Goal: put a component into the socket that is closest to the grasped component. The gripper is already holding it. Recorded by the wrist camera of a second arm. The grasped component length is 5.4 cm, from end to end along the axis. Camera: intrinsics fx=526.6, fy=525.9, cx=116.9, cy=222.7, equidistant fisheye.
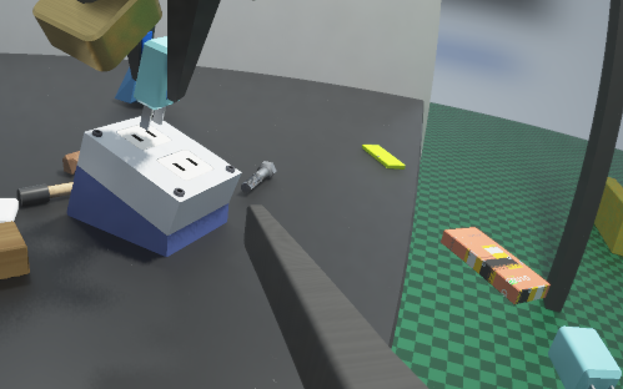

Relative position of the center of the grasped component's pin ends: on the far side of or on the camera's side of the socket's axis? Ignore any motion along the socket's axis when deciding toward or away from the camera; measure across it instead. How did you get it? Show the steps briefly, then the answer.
Tip at (150, 126), socket at (144, 135)
Gap along the axis ≈ 9.5 mm
Pushed straight in, it lands at (146, 139)
Its miss has a component of 2.8 px towards the camera
Scale that way ≈ 0.76 px/mm
Offset = 2.8 / 0.76 = 3.7 mm
So: camera's side
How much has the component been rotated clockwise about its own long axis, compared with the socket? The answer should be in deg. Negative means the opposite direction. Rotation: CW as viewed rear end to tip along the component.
-3
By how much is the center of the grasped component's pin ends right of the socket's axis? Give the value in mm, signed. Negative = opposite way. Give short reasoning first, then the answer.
Tip at (150, 126), socket at (144, 135)
Gap along the axis ≈ 9.5 mm
Pushed straight in, it lands at (146, 139)
Its miss has a component of 3.1 px right
Scale that way ≈ 1.64 px/mm
Offset = 3.1 / 1.64 = 1.9 mm
So: +1.9
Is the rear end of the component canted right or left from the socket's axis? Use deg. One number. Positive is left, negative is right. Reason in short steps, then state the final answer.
Tip at (150, 126)
30 mm back along its center line: (160, 80)
If it were straight, that would be at (163, 81)
The difference has a component of 3.1 px left
At about 1.75 px/mm, that's 3.1 / 1.75 = 1.8 mm
Its rear end leans asin(1.8 / 30) = 3° that way, so its tip points right
So: +3
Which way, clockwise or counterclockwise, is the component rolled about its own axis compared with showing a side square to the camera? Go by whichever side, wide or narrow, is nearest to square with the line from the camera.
clockwise
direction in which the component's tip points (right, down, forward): [-0.16, 0.77, 0.61]
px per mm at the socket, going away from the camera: 0.8
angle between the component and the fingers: 17°
